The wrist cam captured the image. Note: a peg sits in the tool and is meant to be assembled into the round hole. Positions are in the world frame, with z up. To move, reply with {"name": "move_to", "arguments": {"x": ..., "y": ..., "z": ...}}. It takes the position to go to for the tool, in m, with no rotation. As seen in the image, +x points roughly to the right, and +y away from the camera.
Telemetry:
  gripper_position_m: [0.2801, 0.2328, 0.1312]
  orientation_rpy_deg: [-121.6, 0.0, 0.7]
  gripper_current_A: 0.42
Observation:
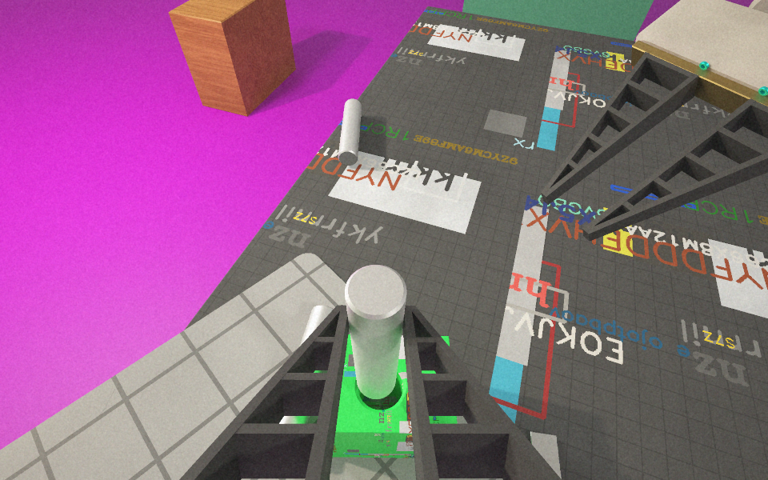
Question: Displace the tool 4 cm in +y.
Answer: {"name": "move_to", "arguments": {"x": 0.2801, "y": 0.2728, "z": 0.1312}}
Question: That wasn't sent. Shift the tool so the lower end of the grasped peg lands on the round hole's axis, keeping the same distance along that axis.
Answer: {"name": "move_to", "arguments": {"x": 0.2826, "y": 0.2343, "z": 0.1312}}
